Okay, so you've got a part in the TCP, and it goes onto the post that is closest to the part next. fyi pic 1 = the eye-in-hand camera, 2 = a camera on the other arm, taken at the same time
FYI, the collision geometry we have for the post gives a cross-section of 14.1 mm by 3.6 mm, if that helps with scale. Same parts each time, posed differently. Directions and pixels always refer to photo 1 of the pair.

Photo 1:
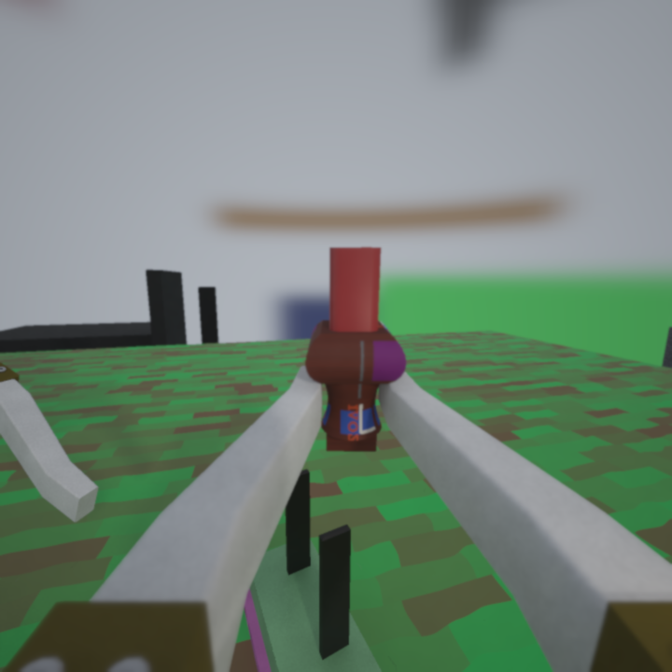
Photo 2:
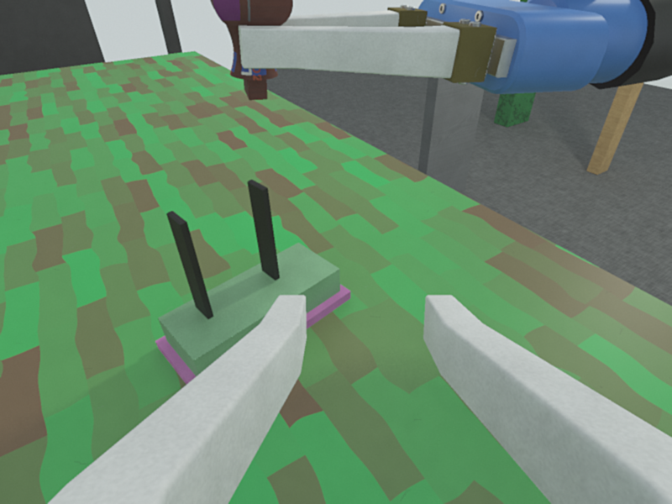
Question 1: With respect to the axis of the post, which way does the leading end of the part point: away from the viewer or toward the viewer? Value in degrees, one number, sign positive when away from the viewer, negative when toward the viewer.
4
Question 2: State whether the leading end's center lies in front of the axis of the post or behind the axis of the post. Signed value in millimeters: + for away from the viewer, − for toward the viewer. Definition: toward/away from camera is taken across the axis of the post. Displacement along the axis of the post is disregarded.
-5.8
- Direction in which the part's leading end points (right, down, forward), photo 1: [0.00, 0.97, 0.23]
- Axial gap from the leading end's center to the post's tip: 43.9 mm

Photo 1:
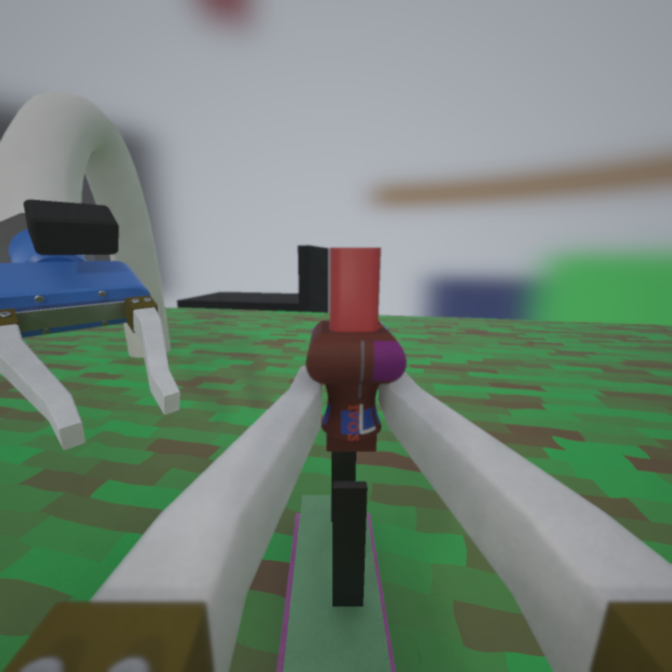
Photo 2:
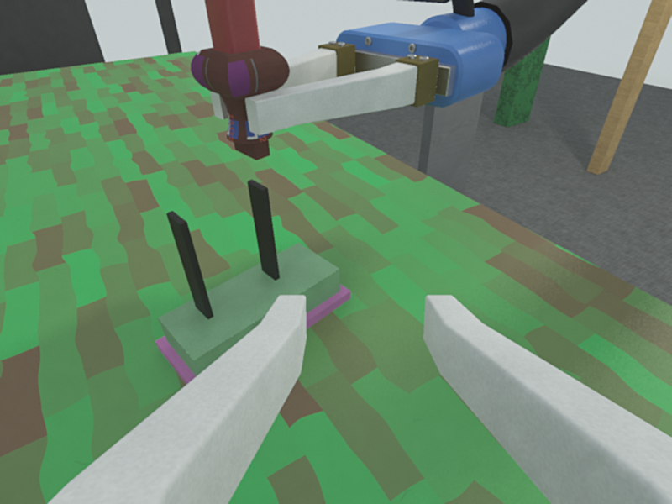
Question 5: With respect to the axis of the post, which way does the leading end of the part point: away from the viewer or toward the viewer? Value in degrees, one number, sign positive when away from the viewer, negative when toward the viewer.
0
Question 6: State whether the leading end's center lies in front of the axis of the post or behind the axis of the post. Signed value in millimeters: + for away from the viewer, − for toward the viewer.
0.0
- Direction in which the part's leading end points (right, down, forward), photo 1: [0.00, 0.97, 0.23]
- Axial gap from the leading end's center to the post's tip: 17.3 mm

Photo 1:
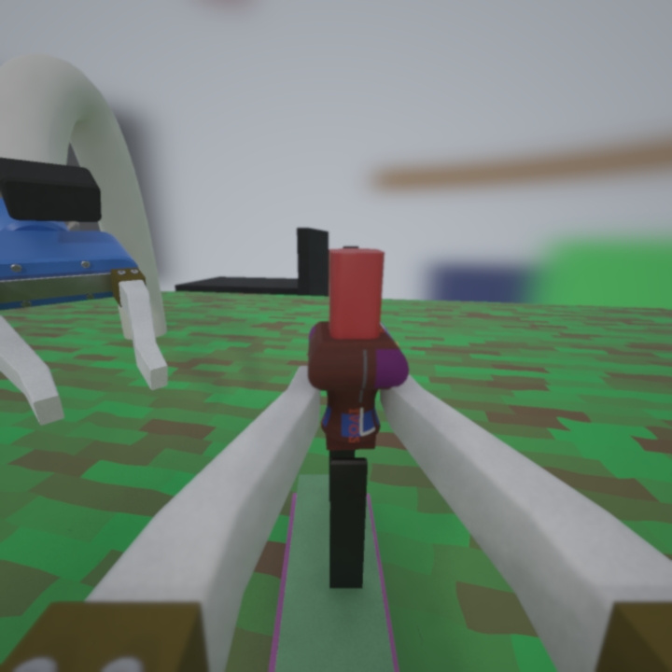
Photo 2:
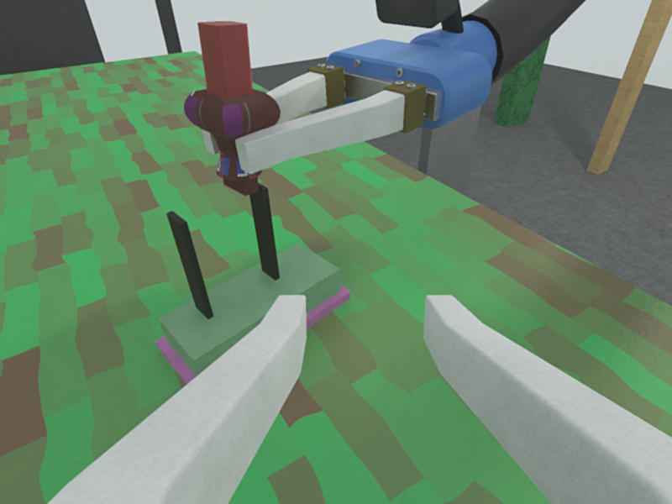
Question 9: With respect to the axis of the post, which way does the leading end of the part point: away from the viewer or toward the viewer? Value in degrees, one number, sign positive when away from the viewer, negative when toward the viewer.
4
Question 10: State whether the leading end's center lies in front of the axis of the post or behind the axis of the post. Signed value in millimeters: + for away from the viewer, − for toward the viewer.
9.4
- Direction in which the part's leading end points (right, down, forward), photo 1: [0.00, 0.94, 0.34]
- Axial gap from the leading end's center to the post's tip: 0.4 mm

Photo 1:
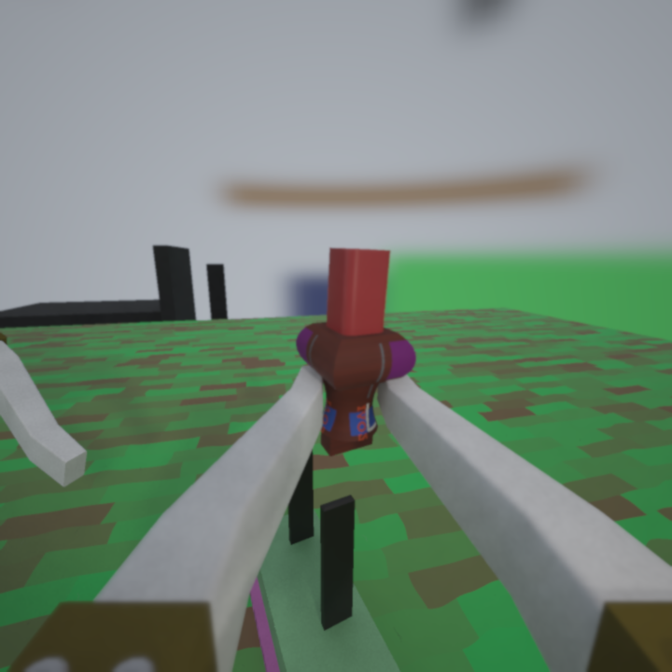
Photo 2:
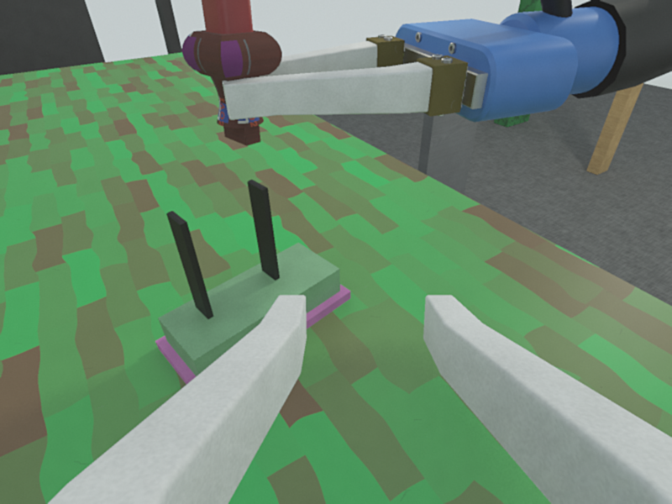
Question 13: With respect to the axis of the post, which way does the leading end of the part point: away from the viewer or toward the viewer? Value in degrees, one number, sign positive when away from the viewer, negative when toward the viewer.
2
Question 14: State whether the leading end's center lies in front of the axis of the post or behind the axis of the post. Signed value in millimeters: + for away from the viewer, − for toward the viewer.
3.7
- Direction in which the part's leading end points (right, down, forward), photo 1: [-0.04, 0.96, 0.28]
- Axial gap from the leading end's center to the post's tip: 23.5 mm

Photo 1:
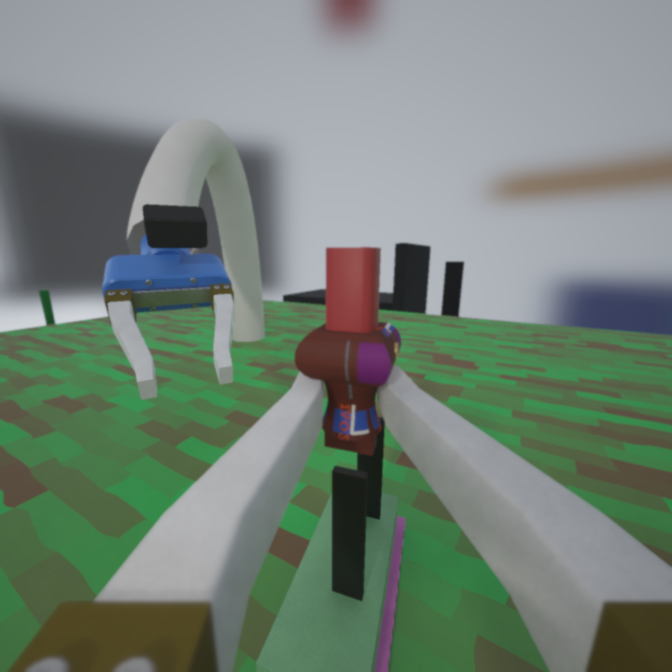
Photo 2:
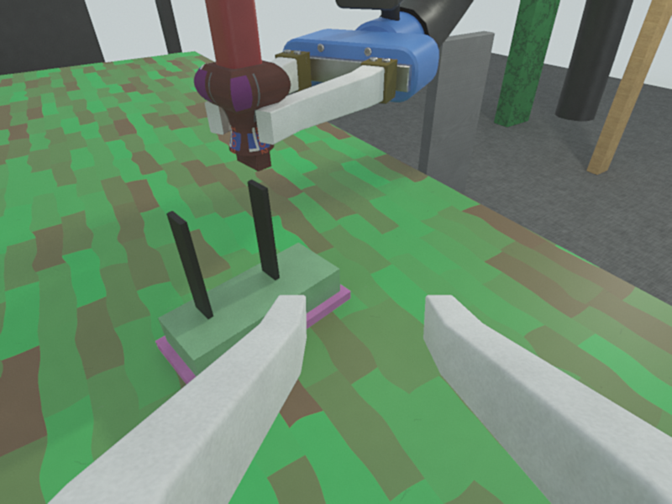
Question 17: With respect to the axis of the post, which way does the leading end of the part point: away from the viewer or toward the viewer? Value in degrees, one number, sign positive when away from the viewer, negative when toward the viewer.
0
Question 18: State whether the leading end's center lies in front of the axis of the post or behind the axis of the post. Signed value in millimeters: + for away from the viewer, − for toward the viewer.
0.0
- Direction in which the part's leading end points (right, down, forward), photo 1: [0.00, 0.97, 0.24]
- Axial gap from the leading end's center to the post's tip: 11.3 mm

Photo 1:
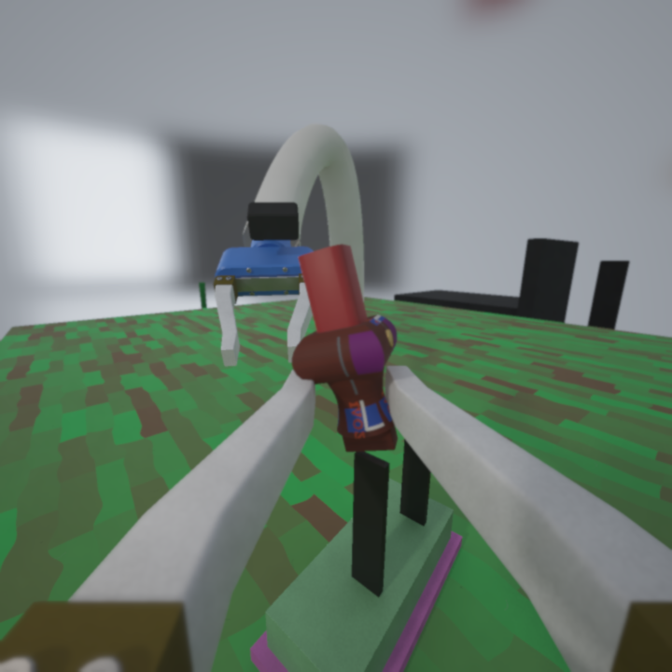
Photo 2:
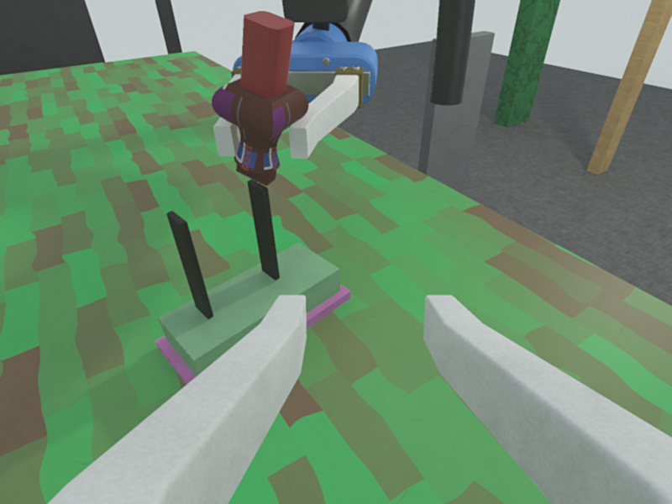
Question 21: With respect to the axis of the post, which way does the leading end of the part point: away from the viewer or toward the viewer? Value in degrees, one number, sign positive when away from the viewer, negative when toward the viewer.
-4
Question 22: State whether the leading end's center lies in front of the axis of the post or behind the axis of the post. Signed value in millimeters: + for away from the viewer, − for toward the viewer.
0.0
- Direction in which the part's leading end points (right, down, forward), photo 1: [0.24, 0.96, 0.12]
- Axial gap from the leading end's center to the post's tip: 4.7 mm
